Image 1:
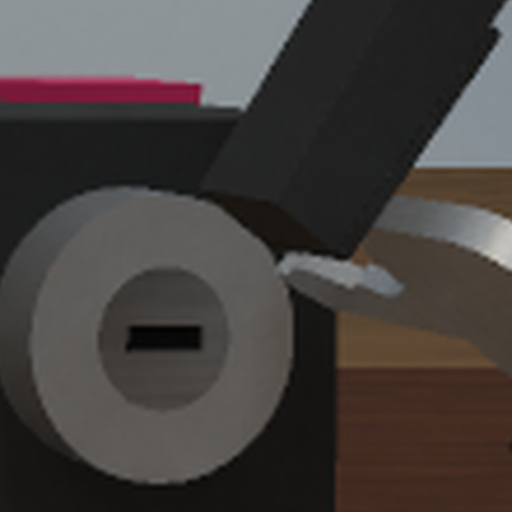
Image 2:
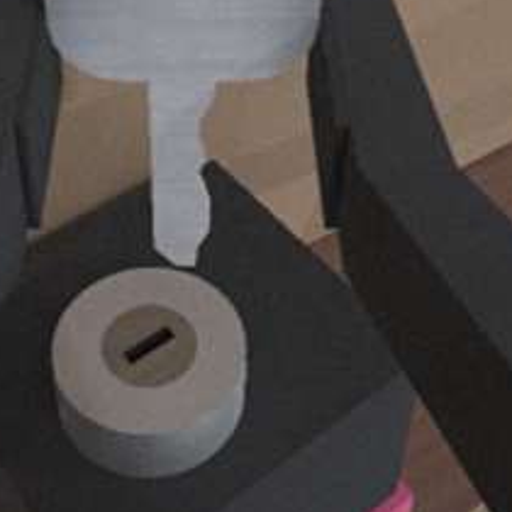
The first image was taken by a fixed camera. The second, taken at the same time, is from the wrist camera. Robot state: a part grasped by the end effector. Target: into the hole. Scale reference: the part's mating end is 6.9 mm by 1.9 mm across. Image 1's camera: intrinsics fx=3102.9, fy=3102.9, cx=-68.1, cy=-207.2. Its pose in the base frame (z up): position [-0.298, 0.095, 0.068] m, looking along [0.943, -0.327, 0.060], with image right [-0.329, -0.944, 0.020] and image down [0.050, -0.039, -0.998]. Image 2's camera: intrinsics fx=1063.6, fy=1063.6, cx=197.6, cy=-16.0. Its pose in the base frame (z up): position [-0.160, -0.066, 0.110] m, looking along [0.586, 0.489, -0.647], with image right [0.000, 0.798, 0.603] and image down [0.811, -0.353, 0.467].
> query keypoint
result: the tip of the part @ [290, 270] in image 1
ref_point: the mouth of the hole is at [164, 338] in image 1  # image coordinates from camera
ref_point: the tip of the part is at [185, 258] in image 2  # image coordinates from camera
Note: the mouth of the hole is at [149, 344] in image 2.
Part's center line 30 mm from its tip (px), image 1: [468, 309]
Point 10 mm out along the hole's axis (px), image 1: [209, 352]
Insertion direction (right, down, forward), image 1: [-0.33, 0.05, 0.94]
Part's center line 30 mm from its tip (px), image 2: [183, 57]
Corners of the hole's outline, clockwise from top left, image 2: [121, 353], [166, 325], [176, 336], [131, 365]
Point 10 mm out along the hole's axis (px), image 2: [147, 297]
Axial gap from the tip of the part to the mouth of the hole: 25.8 mm
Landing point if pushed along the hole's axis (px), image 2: [187, 390]
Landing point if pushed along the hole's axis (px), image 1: [165, 243]

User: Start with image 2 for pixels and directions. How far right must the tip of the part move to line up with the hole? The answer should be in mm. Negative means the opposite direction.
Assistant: -4.8

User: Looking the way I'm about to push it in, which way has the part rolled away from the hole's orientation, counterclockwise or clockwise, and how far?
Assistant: Clockwise, 37°.

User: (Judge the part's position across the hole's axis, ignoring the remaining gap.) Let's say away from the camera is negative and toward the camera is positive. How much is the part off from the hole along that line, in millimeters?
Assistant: +7.1 mm

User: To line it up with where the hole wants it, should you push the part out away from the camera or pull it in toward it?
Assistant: Push out
